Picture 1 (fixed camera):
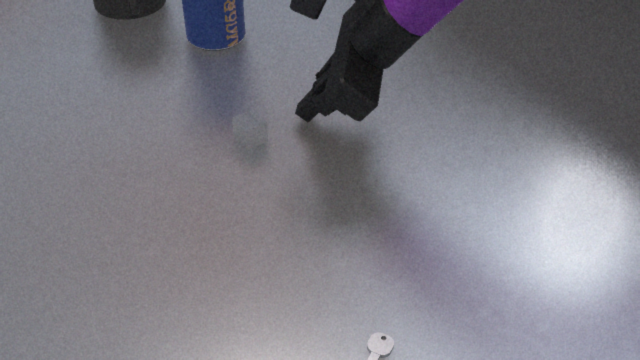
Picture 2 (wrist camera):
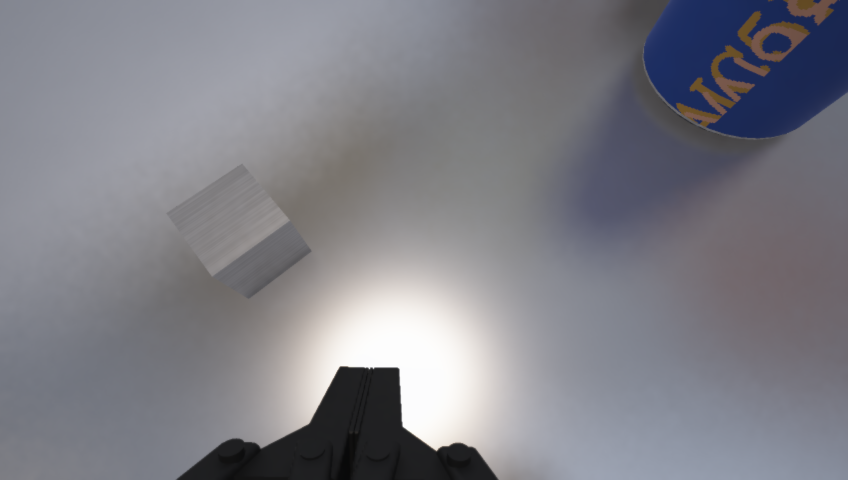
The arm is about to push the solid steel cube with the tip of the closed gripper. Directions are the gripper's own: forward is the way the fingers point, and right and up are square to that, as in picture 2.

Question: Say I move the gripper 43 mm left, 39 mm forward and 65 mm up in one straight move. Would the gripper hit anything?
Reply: Yes.

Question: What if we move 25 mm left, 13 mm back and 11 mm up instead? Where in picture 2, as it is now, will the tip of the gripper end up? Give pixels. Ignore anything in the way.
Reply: (255, 386)

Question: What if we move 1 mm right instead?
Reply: (374, 393)
